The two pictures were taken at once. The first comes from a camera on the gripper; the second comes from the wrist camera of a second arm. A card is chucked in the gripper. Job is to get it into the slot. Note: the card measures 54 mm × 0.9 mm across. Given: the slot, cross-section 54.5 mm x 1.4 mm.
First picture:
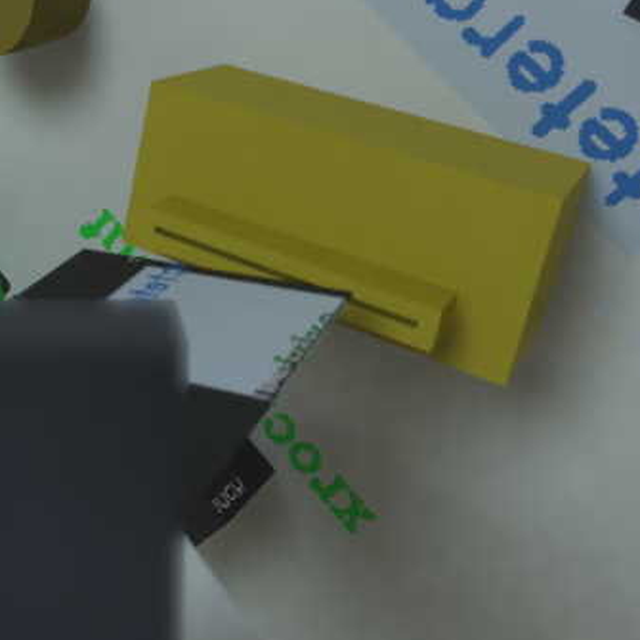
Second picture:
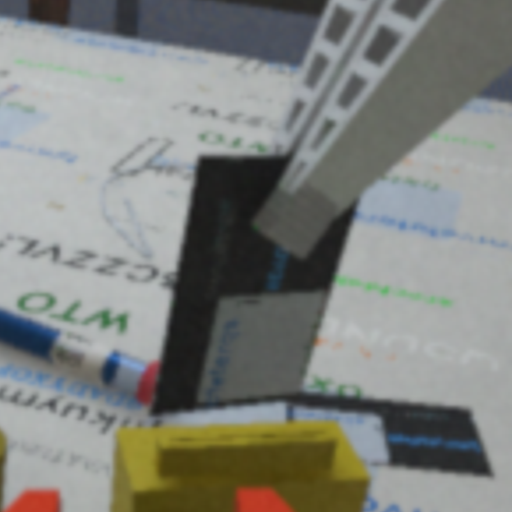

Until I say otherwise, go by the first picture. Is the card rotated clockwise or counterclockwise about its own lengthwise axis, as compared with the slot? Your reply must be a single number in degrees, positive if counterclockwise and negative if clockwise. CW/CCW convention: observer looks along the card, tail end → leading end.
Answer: 11
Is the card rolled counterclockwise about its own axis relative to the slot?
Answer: yes
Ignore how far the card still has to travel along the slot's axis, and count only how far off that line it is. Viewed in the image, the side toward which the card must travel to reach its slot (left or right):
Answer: Right
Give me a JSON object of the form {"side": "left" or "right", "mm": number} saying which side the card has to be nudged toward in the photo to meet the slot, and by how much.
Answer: {"side": "right", "mm": 9}
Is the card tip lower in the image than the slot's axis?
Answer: no
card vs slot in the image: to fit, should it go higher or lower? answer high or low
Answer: low
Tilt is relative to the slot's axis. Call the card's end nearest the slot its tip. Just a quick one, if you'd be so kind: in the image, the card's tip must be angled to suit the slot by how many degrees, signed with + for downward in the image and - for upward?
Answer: +6°
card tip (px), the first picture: (210, 270)
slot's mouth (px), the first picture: (277, 274)
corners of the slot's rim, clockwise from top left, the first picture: (159, 227), (413, 320), (411, 326), (158, 233)
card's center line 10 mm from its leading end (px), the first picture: (188, 290)
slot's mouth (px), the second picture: (248, 436)
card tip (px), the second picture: (225, 408)
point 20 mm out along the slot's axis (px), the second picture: (257, 385)
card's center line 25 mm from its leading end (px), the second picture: (241, 343)
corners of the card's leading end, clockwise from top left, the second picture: (152, 415), (293, 400), (294, 401), (153, 417)
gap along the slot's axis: 11 mm
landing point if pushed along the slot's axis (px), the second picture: (221, 437)
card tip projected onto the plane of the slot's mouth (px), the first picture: (234, 255)
